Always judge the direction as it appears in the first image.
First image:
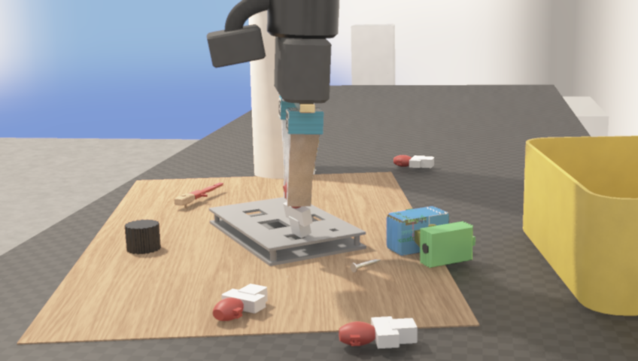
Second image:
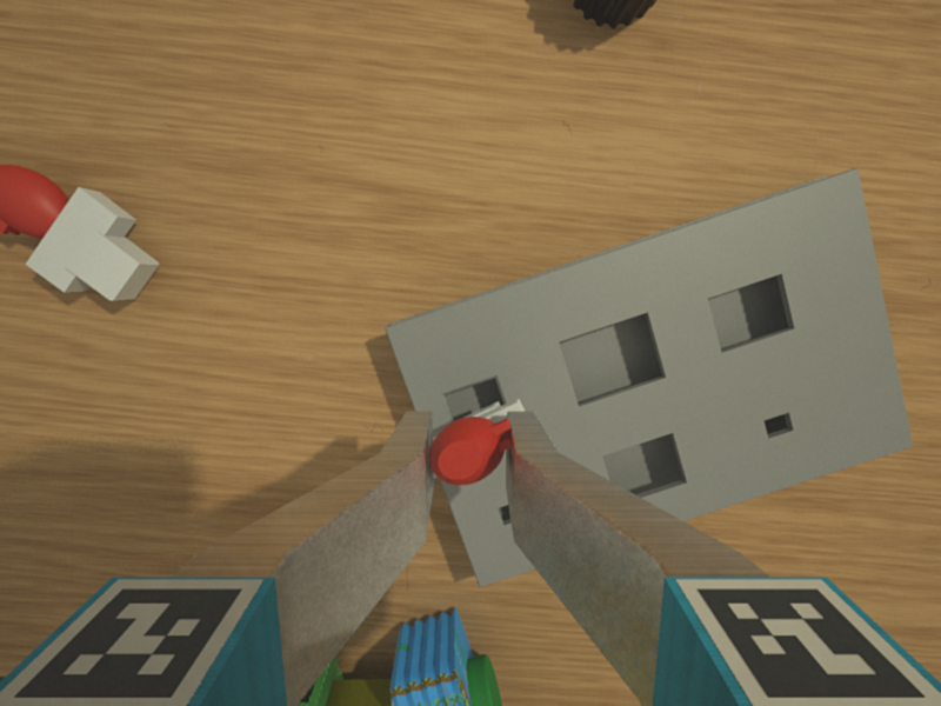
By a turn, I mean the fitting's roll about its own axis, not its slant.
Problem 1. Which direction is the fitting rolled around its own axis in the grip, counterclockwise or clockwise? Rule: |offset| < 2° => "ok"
Counterclockwise

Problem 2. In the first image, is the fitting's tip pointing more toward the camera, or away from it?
Away
